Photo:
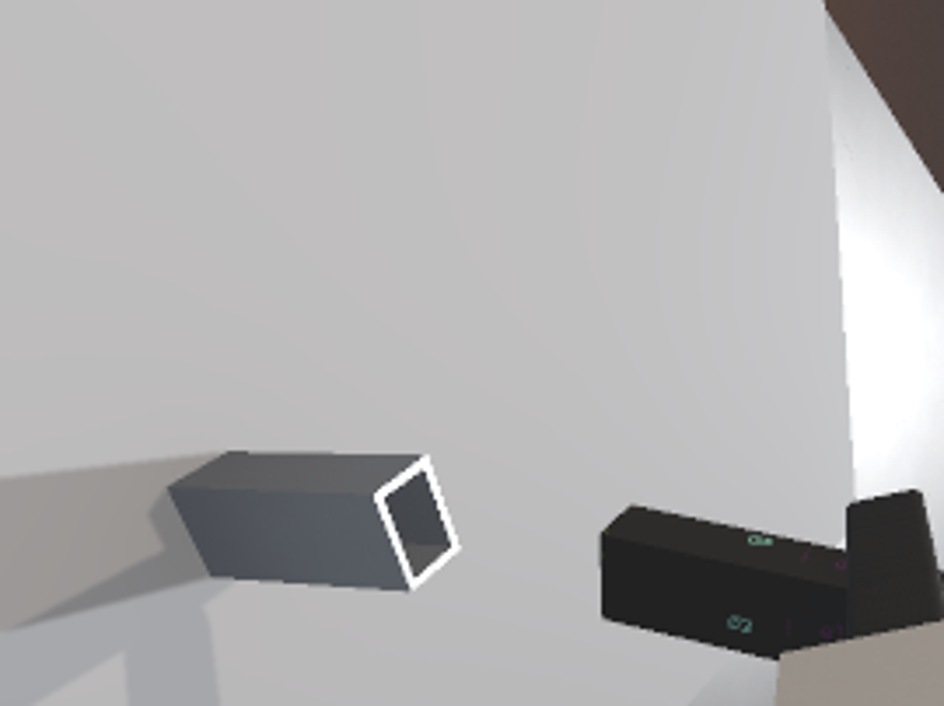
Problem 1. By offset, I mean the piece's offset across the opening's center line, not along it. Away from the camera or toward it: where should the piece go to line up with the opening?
Away from it
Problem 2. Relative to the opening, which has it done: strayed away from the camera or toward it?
toward
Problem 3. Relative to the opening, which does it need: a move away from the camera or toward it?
away
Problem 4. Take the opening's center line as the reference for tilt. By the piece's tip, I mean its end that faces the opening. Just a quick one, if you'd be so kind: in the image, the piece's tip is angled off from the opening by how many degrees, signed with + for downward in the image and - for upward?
-9°
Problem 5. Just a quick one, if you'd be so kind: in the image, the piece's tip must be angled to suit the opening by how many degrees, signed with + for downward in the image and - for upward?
+9°
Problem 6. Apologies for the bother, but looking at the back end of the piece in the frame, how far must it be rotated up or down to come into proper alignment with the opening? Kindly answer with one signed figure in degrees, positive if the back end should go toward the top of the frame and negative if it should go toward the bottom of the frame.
+9°
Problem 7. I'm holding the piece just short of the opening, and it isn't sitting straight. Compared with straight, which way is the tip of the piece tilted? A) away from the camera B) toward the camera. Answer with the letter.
B
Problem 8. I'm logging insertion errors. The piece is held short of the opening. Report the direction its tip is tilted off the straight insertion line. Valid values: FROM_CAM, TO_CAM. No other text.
TO_CAM
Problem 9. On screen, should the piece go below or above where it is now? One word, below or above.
above
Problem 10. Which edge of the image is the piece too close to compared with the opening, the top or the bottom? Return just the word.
bottom
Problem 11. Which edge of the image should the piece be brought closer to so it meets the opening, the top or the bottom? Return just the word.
top
